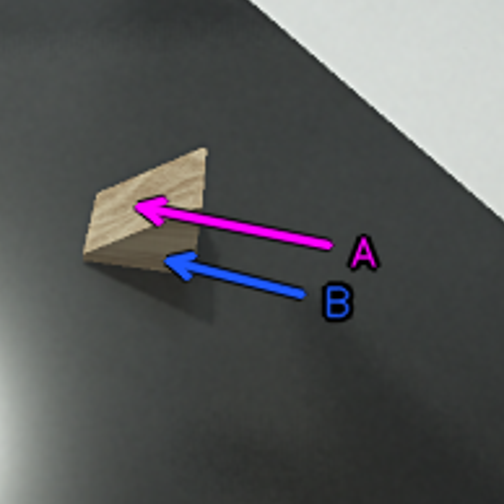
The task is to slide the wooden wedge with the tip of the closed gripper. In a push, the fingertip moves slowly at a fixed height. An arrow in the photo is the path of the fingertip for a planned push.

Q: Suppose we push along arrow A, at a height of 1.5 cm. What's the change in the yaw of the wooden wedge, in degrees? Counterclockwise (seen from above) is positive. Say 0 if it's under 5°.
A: -32
